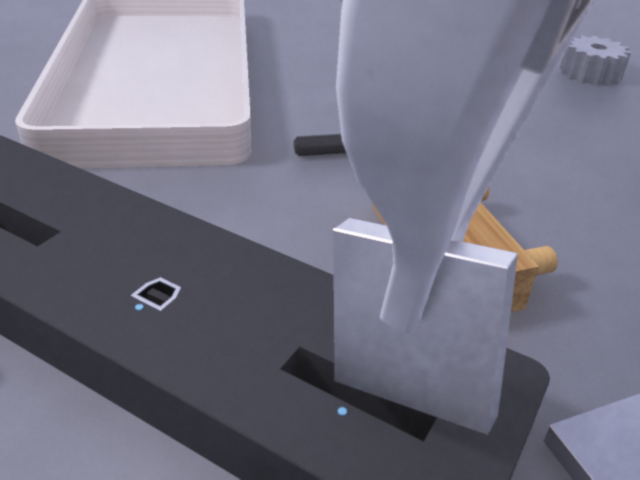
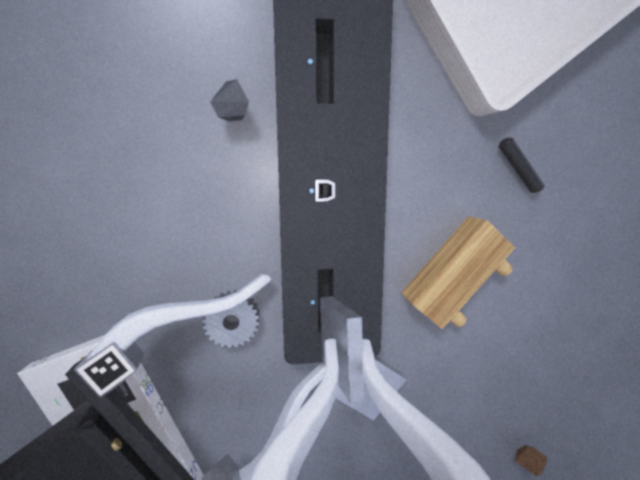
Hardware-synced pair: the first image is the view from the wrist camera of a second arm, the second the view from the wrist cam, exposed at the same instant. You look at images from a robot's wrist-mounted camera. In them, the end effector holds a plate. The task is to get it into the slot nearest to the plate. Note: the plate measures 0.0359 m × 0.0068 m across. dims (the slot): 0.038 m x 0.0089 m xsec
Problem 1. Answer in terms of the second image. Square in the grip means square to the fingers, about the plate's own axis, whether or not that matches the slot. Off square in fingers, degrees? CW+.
-2°

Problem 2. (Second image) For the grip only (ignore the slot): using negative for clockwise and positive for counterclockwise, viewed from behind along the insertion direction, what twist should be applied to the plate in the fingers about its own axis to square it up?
-2°

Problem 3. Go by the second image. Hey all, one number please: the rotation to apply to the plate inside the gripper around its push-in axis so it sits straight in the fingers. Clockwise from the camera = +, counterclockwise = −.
2°

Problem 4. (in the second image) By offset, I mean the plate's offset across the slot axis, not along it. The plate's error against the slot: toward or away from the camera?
Away

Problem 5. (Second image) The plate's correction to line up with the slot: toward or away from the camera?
Toward

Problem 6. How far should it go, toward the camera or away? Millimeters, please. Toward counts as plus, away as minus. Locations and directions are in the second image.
+12.8 mm

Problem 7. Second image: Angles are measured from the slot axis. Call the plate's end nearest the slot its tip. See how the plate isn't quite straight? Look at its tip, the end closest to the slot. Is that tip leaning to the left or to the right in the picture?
Left

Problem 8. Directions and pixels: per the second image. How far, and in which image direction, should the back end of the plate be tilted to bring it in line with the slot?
12° to the left

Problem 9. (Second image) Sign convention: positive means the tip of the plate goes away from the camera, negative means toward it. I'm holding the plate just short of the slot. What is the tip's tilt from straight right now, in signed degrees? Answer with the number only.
6

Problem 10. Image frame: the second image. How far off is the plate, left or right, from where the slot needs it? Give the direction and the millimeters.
4.0 mm left
